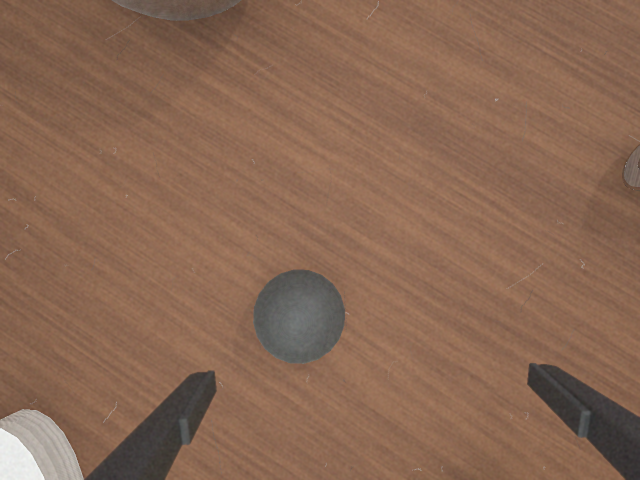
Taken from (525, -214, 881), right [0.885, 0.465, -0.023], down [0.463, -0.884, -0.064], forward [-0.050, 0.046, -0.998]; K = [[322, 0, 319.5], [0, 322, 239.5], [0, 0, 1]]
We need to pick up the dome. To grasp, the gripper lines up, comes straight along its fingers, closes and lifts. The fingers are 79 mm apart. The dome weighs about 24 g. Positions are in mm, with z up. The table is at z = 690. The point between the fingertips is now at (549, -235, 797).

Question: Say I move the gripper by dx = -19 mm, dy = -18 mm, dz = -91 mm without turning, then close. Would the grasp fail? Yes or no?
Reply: Yes

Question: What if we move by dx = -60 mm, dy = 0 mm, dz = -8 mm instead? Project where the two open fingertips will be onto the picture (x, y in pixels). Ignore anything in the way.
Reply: (45, 269) and (316, 261)

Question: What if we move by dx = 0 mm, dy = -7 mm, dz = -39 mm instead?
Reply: (242, 358) and (454, 353)
